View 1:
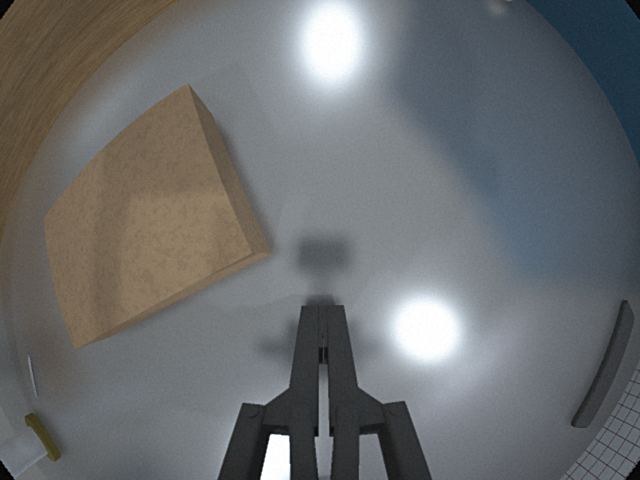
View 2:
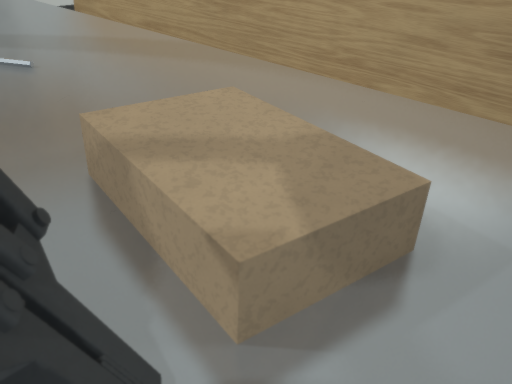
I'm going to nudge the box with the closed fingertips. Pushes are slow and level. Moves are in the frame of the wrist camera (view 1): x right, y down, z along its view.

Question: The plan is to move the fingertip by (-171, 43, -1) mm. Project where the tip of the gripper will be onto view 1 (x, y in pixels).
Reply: (87, 346)

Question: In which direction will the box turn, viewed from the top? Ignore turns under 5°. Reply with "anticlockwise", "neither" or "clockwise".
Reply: neither

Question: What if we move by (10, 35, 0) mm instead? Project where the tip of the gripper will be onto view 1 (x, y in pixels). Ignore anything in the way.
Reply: (342, 380)

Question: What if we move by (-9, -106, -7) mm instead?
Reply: (304, 89)

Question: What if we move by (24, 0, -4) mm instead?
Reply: (377, 317)

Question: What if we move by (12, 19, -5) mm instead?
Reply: (347, 357)

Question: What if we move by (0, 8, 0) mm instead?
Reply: (322, 332)
